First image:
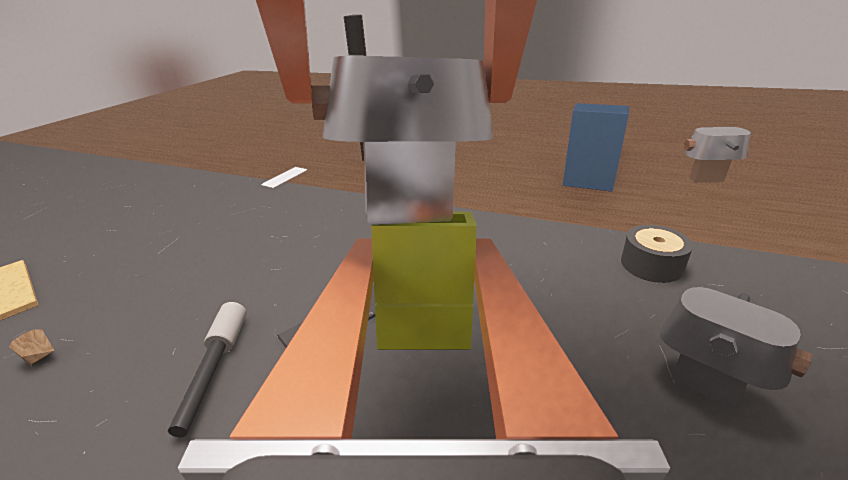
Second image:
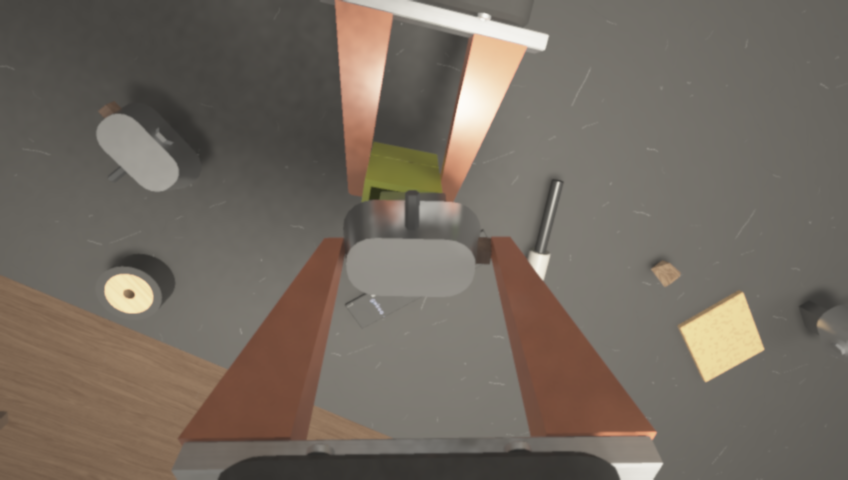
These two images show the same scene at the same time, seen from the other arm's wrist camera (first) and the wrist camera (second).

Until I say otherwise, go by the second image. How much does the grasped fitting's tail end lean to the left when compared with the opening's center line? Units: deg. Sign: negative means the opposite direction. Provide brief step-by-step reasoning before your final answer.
Leading end at (413, 201)
30 mm back along its center line: (411, 242)
If it were straight, that would be at (413, 242)
The difference has a component of 1.6 px to the left
At about 2.93 px/mm, that's 1.6 / 2.93 = 0.5 mm
Its tail end leans asin(0.5 / 30) = 1° that way, so its leading end points to the right
=> +1
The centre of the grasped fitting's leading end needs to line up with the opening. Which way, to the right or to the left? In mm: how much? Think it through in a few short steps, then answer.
Leading end at (413, 201), opening at (400, 202)
Gap along the axis ≈ 0.4 mm
Pushed straight in, it lands at (413, 201)
Its miss has a component of 12.3 px to the right
Scale that way ≈ 2.49 px/mm
Offset = 12.3 / 2.49 = 4.9 mm
=> left, 4.9 mm
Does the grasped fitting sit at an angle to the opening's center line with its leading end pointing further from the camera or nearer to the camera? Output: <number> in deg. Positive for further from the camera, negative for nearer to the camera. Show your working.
Leading end at (413, 201)
30 mm back along its center line: (411, 242)
If it were straight, that would be at (413, 242)
The difference has a component of 0.6 px further from the camera
At about 2.46 px/mm, that's 0.6 / 2.46 = 0.2 mm
Its tail end leans asin(0.2 / 30) = 0° that way
=> 0
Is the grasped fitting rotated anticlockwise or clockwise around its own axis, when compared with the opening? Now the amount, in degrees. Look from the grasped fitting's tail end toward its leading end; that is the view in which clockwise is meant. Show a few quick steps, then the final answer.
Across its leading end, its midline runs from (383, 201) to (443, 202)
Matched to the opening, that would run from (383, 196) to (442, 207)
So it's rolled about 11° anticlockwise
=> anticlockwise, 11 degrees
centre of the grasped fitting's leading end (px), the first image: (408, 218)
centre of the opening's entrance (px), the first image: (423, 218)
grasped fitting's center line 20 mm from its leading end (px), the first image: (408, 152)
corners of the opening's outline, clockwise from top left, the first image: (383, 213), (464, 213), (467, 223), (380, 223)
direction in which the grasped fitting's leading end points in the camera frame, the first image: [-0.02, 0.94, 0.34]
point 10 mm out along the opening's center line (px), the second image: (400, 214)
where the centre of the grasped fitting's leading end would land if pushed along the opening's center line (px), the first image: (408, 219)
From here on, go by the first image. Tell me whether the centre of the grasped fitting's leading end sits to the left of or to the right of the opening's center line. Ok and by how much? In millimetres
left, 4.8 mm
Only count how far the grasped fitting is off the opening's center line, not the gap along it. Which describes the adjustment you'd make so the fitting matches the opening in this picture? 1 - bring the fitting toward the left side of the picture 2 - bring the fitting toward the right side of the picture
2
